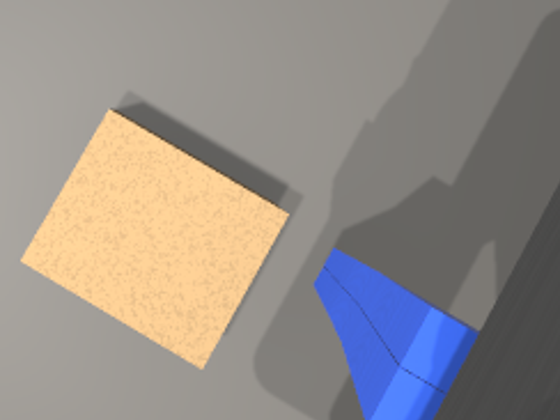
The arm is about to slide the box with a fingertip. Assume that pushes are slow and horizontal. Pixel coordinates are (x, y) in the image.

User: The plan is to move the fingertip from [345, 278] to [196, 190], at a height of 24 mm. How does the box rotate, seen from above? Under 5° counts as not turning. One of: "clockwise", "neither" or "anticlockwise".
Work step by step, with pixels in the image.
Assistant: In the image, it goes mostly left.
The center of mass is at [155, 229].
The push's line passes above the center of mass.
Pushing left, above the center of mass, turns it counterclockwise.
Answer: anticlockwise
